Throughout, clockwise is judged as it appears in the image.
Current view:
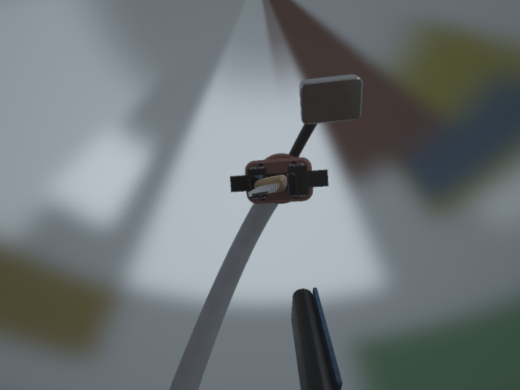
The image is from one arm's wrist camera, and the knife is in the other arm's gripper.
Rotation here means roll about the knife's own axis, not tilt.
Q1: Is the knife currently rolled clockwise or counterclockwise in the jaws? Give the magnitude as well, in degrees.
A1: counterclockwise, 7°
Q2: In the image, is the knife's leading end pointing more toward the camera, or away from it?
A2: toward
